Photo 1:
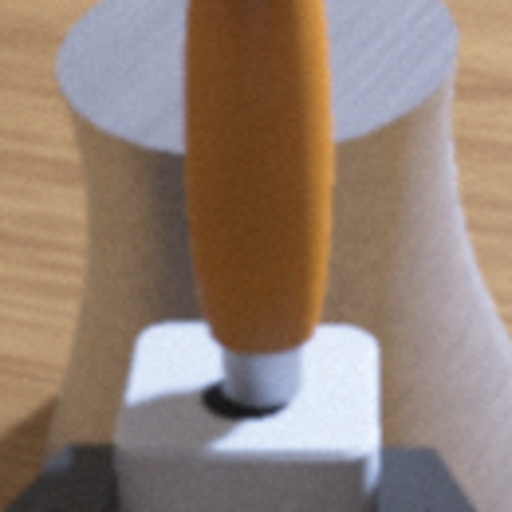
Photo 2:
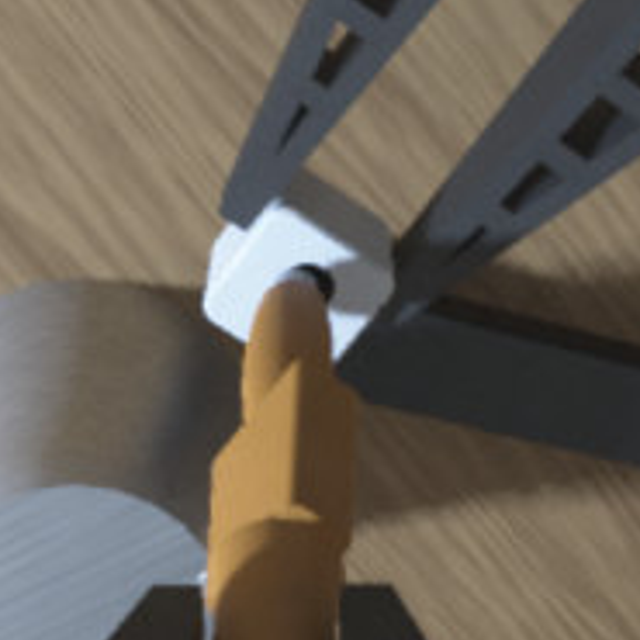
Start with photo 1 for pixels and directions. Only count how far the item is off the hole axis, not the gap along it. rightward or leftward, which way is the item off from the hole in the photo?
rightward
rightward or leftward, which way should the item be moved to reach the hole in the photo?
leftward
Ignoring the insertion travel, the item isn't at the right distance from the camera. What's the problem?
It's too far from the camera.
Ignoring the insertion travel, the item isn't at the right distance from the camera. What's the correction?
Bring it closer to the camera.
